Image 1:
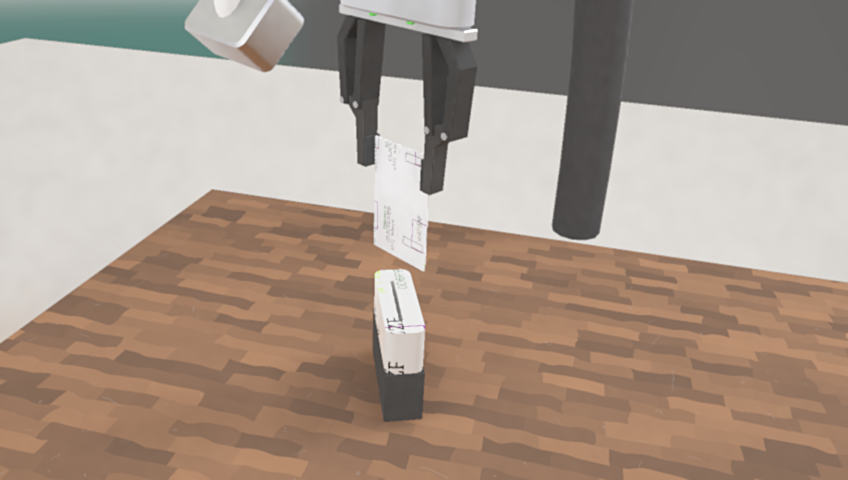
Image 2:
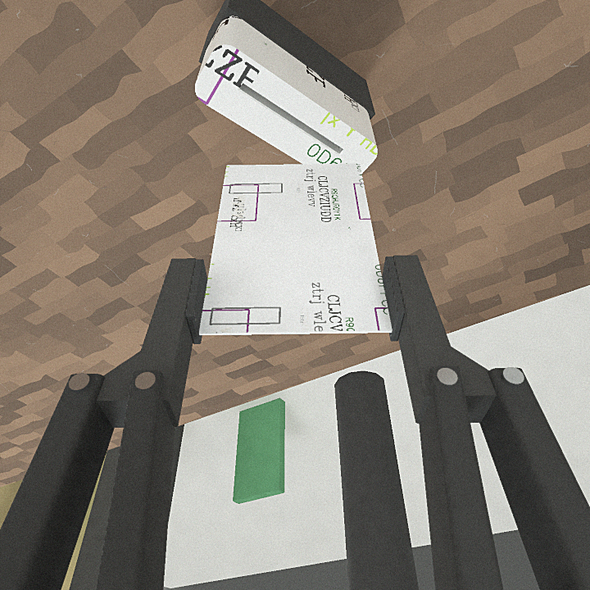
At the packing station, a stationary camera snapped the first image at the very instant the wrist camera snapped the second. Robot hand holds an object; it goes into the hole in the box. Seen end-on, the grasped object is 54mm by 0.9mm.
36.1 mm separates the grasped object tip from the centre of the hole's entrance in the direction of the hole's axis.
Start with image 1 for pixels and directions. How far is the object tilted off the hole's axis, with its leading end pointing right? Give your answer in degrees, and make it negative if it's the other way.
0
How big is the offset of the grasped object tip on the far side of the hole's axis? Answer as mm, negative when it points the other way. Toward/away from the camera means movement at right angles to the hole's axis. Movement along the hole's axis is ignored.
-0.2
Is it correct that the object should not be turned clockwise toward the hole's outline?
No
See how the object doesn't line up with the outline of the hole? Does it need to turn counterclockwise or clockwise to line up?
clockwise
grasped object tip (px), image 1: [398, 257]
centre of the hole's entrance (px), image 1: [396, 299]
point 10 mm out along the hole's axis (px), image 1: [396, 287]
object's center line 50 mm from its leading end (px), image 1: [400, 194]
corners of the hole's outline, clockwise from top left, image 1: [389, 280], [393, 280], [403, 319], [398, 319]
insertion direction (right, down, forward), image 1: [-0.05, 0.89, 0.46]
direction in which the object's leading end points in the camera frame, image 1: [-0.05, 0.89, 0.46]
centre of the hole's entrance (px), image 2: [294, 121]
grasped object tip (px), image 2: [293, 165]
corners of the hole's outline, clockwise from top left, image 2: [242, 83], [343, 149], [339, 154], [239, 89]
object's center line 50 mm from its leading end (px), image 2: [294, 247]
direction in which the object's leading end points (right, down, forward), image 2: [-0.01, -0.72, 0.69]
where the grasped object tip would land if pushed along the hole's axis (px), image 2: [292, 122]
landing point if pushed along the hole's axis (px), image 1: [397, 299]
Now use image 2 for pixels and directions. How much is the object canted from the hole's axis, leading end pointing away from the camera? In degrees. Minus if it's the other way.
0
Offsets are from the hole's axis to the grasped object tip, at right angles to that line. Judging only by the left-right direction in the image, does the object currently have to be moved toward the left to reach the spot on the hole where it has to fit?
No
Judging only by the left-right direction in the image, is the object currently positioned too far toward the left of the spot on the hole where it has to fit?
Yes
